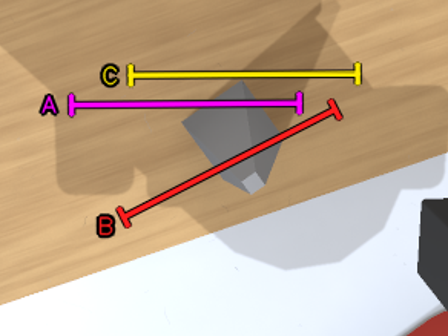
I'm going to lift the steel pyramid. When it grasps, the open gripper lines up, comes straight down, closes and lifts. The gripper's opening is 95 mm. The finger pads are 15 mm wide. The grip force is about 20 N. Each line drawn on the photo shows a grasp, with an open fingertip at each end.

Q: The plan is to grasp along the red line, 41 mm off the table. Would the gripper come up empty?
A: No.
